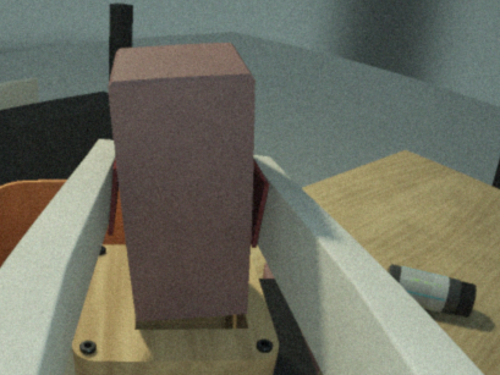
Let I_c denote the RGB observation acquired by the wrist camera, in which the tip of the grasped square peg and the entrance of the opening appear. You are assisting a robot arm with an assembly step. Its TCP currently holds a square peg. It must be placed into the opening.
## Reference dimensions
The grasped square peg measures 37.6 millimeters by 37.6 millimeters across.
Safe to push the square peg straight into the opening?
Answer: No. Swing the square peg's top 5° right and 5° farther from the camera, pivoting on its leading end. Then guide it straight in.

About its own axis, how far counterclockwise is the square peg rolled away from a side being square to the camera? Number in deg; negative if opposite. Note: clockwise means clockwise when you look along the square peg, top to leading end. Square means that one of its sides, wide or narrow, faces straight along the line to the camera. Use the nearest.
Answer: 2
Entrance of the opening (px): (188, 295)
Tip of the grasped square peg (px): (188, 284)
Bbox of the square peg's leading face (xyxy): [139, 252, 243, 321]
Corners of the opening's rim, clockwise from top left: (135, 265), (232, 265), (248, 328), (134, 329)
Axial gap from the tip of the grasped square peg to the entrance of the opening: 4.6 mm
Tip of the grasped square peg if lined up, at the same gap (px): (188, 284)
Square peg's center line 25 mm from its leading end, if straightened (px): (192, 225)
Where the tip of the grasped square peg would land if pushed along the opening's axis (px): (187, 294)
